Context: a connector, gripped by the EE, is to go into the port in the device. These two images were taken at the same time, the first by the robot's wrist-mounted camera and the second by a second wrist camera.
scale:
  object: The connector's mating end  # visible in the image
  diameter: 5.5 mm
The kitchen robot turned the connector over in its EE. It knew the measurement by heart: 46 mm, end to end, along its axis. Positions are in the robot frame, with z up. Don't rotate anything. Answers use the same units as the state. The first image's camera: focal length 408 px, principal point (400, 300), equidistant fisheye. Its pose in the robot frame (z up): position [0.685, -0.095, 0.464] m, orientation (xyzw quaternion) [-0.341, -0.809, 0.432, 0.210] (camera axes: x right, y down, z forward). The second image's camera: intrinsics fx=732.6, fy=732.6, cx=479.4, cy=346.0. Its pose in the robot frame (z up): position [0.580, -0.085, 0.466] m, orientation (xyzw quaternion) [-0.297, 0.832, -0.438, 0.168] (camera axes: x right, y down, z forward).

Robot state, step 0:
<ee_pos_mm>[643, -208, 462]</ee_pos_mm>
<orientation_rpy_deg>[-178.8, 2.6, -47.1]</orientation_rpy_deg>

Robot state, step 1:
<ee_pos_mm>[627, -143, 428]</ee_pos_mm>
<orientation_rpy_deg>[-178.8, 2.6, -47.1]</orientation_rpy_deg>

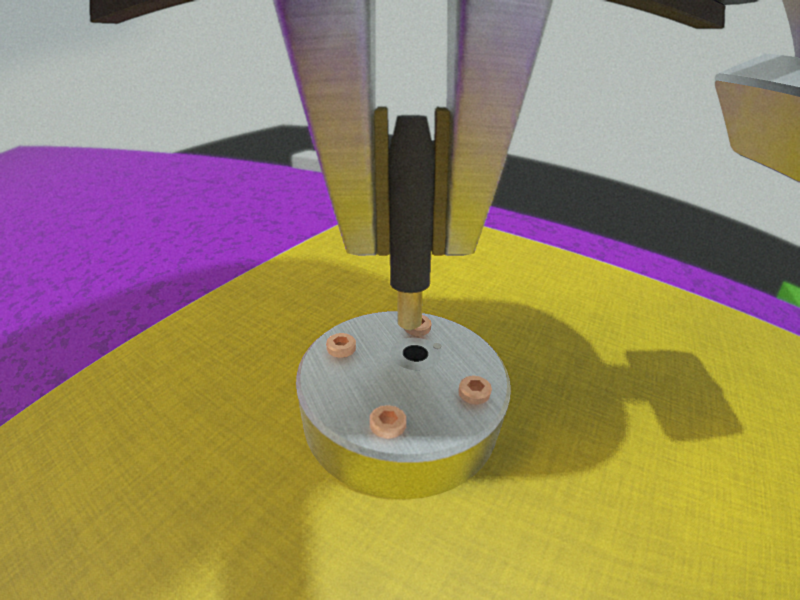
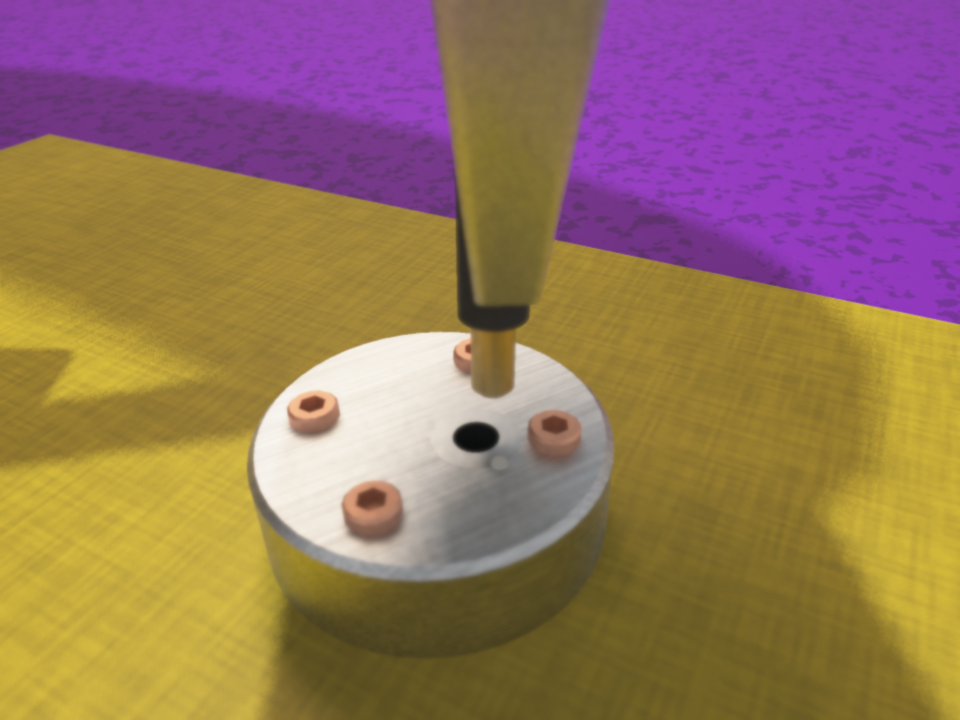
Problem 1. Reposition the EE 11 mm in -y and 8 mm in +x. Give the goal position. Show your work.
Now at [627, -143, 428]
Move by [8, -11, 0]
x: 627 + 8 = 635
y: -143 - 11 = -154
z: 428 + 0 = 428
So: [635, -154, 428]
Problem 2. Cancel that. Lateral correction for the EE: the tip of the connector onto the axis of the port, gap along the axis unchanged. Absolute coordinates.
[628, -140, 428]
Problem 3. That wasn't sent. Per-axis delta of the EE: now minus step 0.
[-16, 65, -34]
